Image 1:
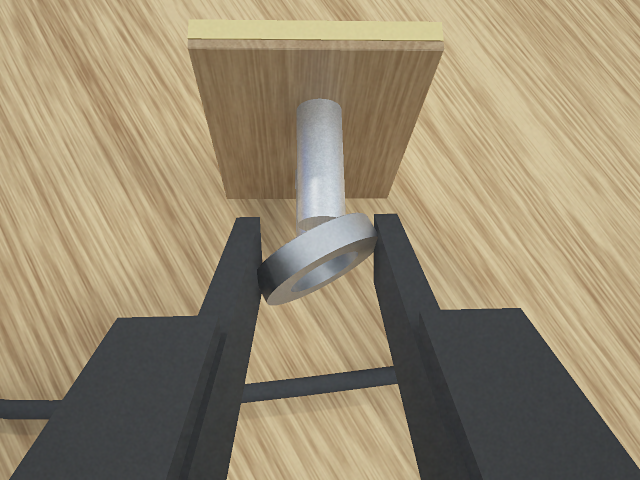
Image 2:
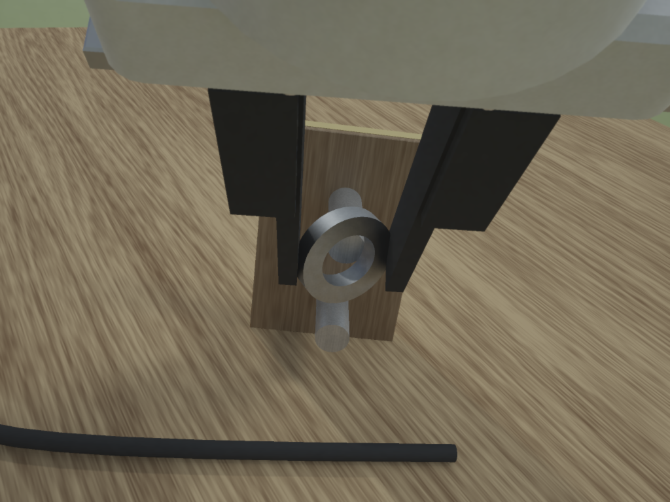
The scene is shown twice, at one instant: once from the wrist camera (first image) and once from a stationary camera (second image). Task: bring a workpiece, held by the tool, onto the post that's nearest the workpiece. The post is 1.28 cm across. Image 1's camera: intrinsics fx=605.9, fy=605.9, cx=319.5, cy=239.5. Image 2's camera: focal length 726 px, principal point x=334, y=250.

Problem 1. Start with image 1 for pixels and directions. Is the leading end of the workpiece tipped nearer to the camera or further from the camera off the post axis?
Nearer
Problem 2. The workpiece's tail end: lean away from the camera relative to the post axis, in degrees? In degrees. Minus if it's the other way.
2
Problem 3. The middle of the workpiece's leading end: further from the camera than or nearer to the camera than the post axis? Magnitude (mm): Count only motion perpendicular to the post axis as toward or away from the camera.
3.4 mm nearer
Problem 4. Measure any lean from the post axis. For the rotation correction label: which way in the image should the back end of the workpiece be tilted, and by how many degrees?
Left, 28°
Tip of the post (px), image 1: x=321, y=224
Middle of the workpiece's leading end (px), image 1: x=311, y=248
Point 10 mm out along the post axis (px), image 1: x=322, y=260
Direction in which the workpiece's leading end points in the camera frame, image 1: [-0.48, -0.84, 0.25]
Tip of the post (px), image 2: x=346, y=247
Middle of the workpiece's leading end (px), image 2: x=338, y=250
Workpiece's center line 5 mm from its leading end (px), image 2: x=345, y=257
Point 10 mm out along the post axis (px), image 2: x=346, y=262
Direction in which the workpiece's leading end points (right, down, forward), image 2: [-0.46, -0.51, 0.73]
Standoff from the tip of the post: 7.7 mm
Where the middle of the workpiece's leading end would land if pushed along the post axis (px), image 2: x=338, y=238
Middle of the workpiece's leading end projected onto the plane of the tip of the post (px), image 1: x=310, y=220
